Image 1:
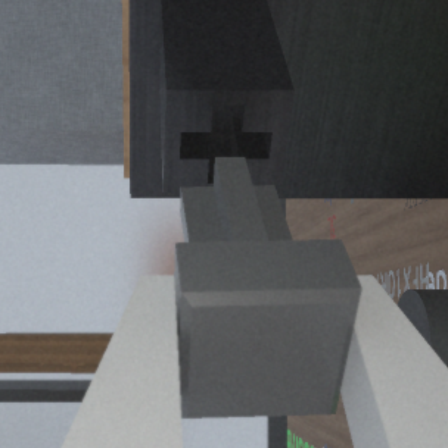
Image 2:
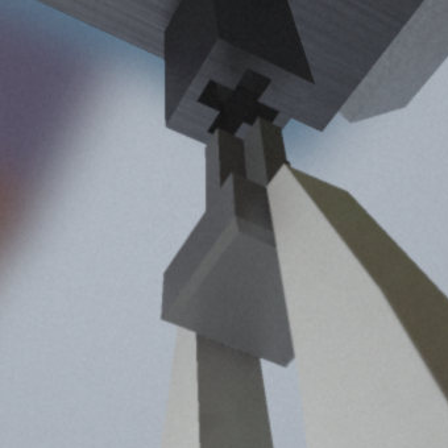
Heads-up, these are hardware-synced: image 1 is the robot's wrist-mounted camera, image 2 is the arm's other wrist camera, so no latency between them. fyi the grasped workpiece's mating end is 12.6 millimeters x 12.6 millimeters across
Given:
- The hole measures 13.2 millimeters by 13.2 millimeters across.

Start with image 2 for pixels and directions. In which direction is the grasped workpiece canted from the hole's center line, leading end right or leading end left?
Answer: Right
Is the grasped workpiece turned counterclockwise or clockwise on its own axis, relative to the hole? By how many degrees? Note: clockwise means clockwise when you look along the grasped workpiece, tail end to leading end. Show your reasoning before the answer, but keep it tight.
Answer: Across its leading end, its midline runs from (211, 137) to (283, 171)
Matched to the hole, that would run from (211, 137) to (283, 171)
So it's rolled about 0°
Final answer: 0°
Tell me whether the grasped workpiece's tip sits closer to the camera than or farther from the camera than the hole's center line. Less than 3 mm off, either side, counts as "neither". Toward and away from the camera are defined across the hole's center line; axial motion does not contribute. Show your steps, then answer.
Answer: Image 2: leading end at (247, 154), hole at (238, 106)
Image 1: leading end at (226, 198), hole at (225, 145)
Let g be the gap along the axis, d the offset away from image 2's camera, and s the offset to the right in image 2
s ≈ 0.2 mm
In image 2 it looks 7.3 mm out along the axis: 0.52 g + 0.85 d = 7.3
In image 1 it looks -0.9 mm across the axis (right is positive): -0.89 d + 0.46 s = -0.9
Solving: g = 12.2 mm, d = 1.1 mm
Final answer: neither
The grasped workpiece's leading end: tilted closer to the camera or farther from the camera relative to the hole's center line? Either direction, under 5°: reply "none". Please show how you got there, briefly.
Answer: If it were straight, the grasped workpiece would be seen about 35° from end-on
It's seen about 32° from end-on
Its tail end leans 35 - 32 = 3° closer to the camera, so its leading end points farther from the camera
Final answer: none
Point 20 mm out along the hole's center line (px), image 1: (238, 228)
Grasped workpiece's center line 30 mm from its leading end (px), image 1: (261, 346)
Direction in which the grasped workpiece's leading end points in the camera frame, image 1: [-0.03, -0.61, 0.79]
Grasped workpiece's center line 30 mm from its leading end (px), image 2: (261, 288)
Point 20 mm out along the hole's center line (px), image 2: (250, 180)
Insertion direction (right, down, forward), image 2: [0.00, -0.66, 0.75]
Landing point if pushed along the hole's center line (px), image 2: (240, 112)
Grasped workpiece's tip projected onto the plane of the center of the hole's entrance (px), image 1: (220, 150)
